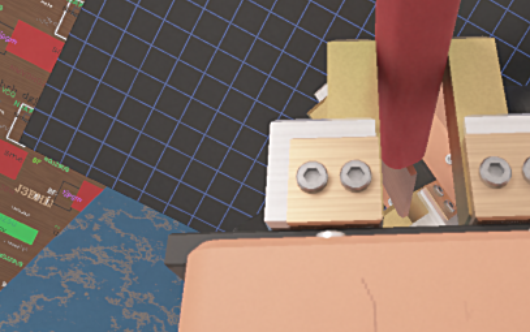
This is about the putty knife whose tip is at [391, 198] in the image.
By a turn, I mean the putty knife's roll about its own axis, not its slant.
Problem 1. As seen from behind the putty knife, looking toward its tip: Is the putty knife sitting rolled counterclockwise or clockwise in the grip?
counterclockwise
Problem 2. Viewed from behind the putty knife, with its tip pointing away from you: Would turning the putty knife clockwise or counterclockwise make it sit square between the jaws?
clockwise
